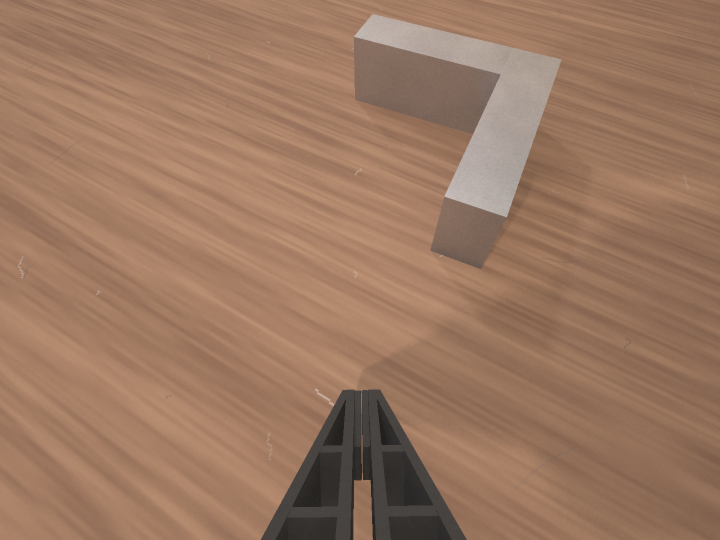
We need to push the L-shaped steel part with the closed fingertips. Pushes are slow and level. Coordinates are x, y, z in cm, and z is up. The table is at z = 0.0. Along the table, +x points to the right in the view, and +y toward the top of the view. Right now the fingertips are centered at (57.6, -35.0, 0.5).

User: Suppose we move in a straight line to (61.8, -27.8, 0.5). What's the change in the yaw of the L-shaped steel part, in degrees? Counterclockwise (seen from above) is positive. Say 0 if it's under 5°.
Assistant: 10
